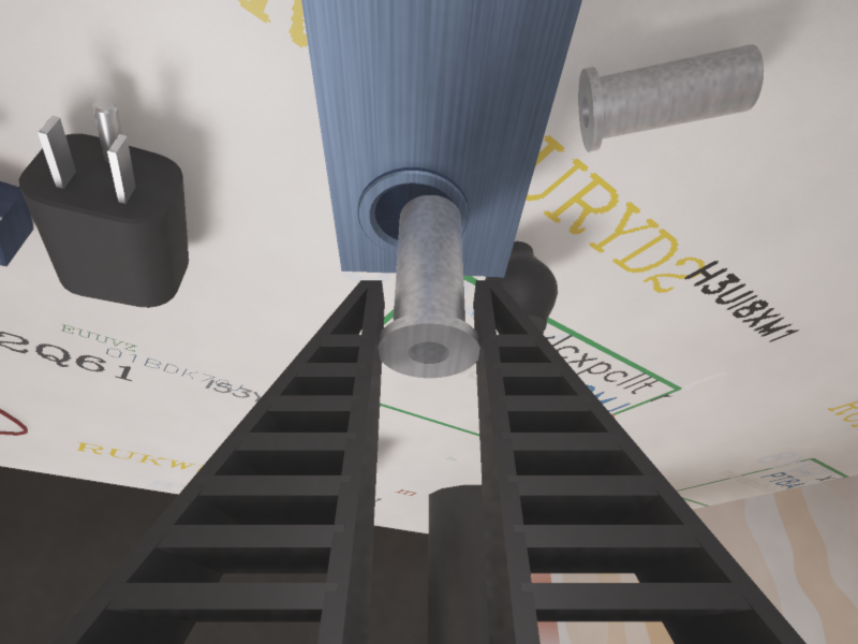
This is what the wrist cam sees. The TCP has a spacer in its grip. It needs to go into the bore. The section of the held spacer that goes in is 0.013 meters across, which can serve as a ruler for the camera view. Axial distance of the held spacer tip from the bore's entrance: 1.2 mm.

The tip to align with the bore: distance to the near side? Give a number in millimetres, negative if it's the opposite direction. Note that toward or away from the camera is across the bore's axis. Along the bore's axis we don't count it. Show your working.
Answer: Tip at x=430, y=219, bore at x=413, y=218
Gap along the axis ≈ 1.2 mm
Pushed straight in, it lands at x=430, y=215
Its miss has a component of 3.3 px to the near side
Scale that way ≈ 3.57 px/mm
Offset = 3.3 / 3.57 = 0.9 mm
=> -0.9
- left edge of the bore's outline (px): x=374, y=218
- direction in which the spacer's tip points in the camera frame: [0.01, -0.81, 0.58]
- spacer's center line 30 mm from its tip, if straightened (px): x=430, y=337
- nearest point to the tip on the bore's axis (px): x=413, y=222
